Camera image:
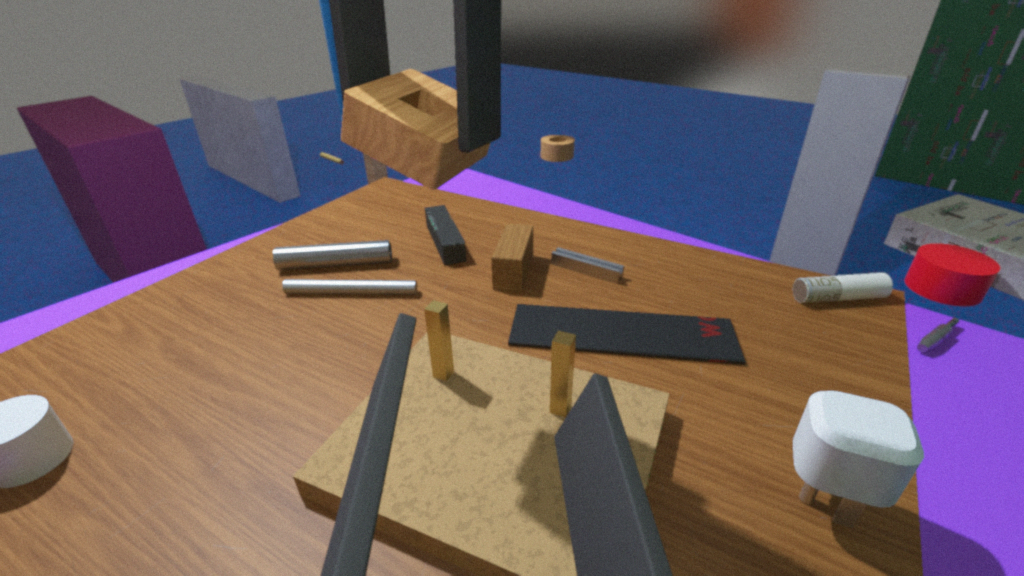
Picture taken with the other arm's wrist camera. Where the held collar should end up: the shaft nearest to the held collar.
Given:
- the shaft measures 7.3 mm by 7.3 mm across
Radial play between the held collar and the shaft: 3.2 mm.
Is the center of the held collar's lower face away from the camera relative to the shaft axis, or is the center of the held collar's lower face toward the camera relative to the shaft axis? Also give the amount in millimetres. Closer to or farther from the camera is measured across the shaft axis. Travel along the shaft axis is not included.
0 mm
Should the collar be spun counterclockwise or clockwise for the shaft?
Counterclockwise
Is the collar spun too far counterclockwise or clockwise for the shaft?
Clockwise
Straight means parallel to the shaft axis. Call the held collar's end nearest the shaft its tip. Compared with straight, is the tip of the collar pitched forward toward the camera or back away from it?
The tip is pitched back away from the camera.
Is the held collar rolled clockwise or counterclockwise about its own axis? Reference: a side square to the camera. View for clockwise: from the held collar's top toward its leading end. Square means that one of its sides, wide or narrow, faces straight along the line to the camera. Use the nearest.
clockwise
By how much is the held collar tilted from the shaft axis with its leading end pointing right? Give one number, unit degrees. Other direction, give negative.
-15
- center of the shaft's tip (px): (435, 306)
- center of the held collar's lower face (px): (417, 147)
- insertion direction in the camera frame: [0.03, 0.84, 0.54]
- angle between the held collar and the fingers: 20°
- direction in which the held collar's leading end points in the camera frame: [-0.27, 0.72, 0.64]
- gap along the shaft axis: 67 mm
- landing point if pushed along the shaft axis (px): (436, 306)
